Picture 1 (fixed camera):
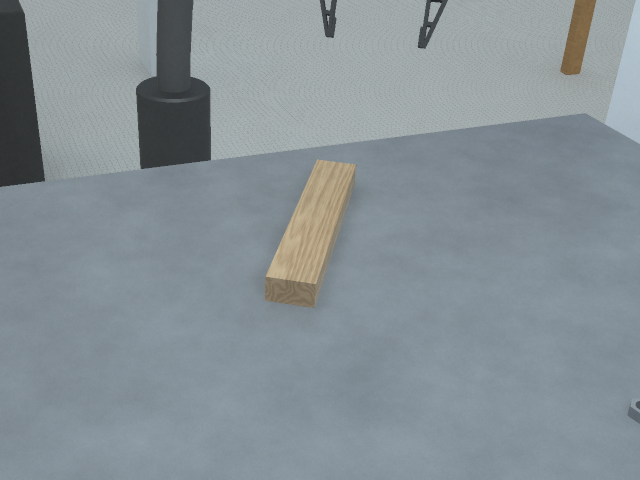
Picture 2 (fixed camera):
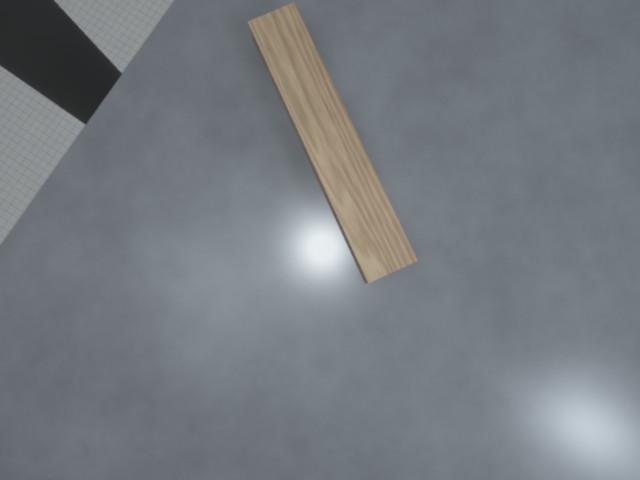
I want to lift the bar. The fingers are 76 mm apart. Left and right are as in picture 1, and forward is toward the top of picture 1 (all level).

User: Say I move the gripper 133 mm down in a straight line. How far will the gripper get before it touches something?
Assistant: All the way
